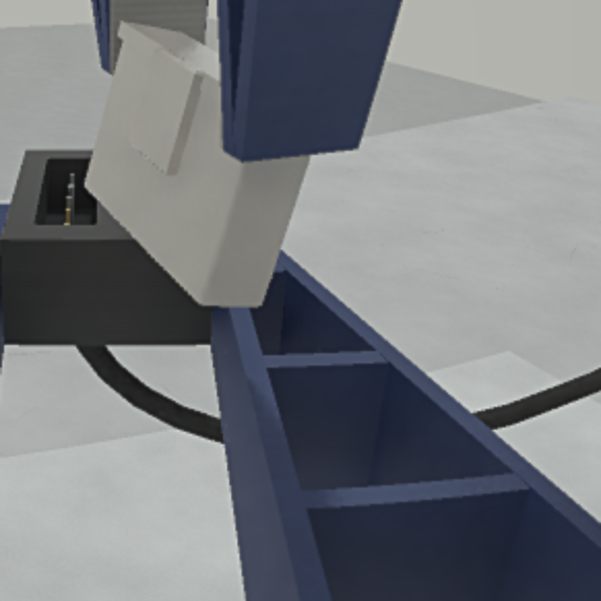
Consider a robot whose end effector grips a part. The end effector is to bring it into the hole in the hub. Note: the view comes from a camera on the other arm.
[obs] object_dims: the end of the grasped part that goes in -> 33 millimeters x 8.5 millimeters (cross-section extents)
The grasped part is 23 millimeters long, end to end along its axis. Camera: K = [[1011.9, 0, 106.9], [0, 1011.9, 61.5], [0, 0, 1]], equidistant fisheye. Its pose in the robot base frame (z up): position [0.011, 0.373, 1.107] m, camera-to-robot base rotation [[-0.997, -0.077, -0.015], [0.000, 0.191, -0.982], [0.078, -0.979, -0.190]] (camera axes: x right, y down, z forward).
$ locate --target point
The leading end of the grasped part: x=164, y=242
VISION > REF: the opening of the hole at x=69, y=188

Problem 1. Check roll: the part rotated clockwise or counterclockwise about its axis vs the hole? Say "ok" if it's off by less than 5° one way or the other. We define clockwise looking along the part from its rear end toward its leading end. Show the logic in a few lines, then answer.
Across its leading end, its midline runs from x=133, y=240 to x=194, y=243
Matched to the hole, that would run from x=130, y=233 to x=198, y=249
So it's rolled about 24° counterclockwise
Final answer: Counterclockwise

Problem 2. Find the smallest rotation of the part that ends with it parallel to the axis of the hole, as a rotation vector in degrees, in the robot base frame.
[1, 15, 0]

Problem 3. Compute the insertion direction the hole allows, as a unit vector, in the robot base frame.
[-0.08, 0.00, -1.00]

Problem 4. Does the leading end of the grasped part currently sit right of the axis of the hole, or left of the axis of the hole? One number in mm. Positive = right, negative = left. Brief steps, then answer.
Leading end at x=164, y=242, hole at x=69, y=188
Gap along the axis ≈ 4.4 mm
Pushed straight in, it lands at x=163, y=275
Its miss has a component of 93.5 px right
Scale that way ≈ 7.24 px/mm
Offset = 93.5 / 7.24 = 12.9 mm
Final answer: 12.9

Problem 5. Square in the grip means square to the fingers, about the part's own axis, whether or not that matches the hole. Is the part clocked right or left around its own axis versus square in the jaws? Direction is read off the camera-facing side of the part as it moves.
Right

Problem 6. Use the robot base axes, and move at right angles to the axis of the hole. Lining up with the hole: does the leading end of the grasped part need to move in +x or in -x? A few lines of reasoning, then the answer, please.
Move right ≈ -12.9 mm, along [-1.00, 0.00, 0.08]
Move away from the camera ≈ 34.4 mm, along [0.00, -1.00, 0.00]
x: -12.9 × -1.0 + 34.4 × 0.0 = 12.9 mm
Final answer: +x

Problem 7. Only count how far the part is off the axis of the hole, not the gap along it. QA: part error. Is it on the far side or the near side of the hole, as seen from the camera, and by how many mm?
Near side, 34.4 mm

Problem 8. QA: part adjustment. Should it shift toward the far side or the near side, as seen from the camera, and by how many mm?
Far side, 34.4 mm

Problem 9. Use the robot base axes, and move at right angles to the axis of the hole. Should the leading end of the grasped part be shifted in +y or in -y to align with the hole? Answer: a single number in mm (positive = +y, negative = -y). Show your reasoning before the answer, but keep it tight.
Move right ≈ -12.9 mm, along [-1.00, 0.00, 0.08]
Move away from the camera ≈ 34.4 mm, along [0.00, -1.00, 0.00]
y: -12.9 × 0.0 + 34.4 × -1.0 = -34.4 mm
Final answer: -34.4

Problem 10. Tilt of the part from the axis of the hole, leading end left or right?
Left

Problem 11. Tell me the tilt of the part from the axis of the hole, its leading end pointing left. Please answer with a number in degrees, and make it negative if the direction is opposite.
15
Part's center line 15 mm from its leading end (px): x=198, y=126
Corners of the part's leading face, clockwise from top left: x=81, y=185, x=137, y=191, x=263, y=308, x=199, y=307
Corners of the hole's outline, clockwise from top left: x=47, y=158, x=98, y=158, x=96, y=225, x=33, y=225
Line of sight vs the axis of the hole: 72°
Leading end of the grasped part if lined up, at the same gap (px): x=69, y=161
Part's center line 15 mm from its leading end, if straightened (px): x=166, y=121
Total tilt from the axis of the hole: 15°
